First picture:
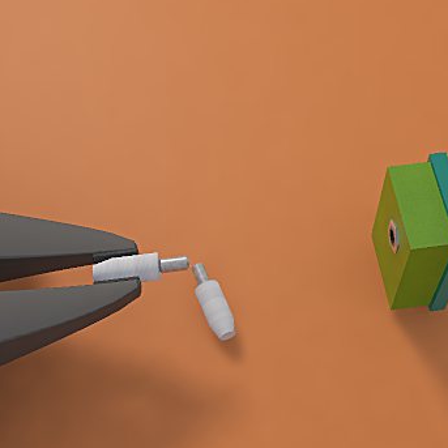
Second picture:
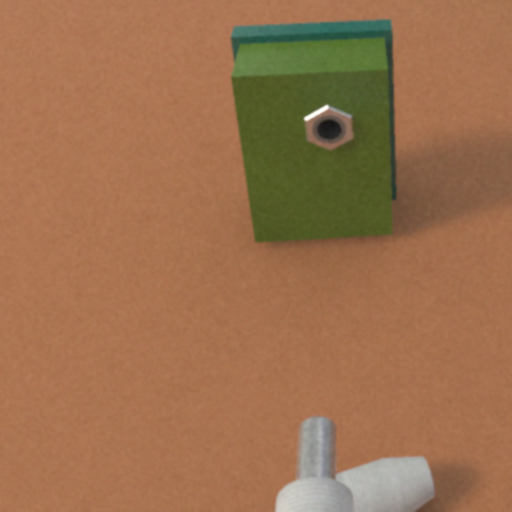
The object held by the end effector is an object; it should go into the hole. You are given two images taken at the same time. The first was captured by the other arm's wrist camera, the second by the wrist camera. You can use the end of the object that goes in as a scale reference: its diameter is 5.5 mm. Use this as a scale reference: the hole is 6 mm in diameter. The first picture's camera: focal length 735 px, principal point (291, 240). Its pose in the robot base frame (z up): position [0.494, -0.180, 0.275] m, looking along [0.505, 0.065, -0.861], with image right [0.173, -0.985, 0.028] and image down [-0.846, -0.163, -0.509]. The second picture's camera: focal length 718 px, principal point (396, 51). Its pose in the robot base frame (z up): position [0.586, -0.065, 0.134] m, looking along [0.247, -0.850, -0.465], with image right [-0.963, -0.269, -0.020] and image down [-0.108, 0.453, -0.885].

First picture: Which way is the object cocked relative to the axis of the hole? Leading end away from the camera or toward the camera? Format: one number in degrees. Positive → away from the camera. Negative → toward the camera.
0
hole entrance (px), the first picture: (392, 236)
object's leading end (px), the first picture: (189, 262)
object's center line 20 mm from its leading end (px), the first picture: (134, 269)
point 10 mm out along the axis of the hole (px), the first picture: (366, 240)
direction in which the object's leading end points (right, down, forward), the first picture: [0.99, -0.12, 0.10]
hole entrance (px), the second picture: (329, 129)
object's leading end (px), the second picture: (318, 424)
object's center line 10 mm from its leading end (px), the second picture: (315, 493)
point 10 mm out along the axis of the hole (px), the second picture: (328, 154)
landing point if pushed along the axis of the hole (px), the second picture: (328, 129)
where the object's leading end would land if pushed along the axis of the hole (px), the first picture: (392, 236)

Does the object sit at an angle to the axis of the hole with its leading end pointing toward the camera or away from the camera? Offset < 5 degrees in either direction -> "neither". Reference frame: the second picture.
neither

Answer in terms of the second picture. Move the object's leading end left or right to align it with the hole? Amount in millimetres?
0.2 mm right
